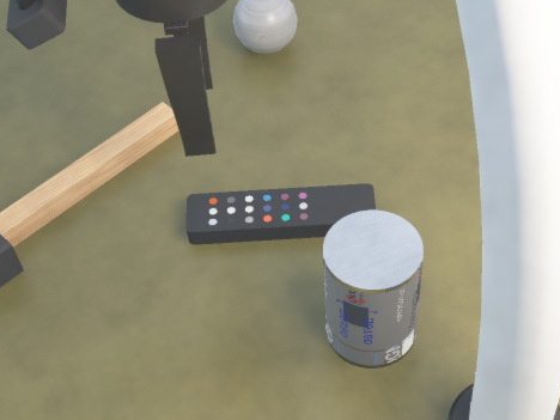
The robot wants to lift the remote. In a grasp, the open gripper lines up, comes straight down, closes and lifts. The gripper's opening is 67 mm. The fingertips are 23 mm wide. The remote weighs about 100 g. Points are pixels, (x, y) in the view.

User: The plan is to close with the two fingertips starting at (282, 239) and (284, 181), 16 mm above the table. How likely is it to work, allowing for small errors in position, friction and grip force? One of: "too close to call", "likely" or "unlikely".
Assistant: too close to call
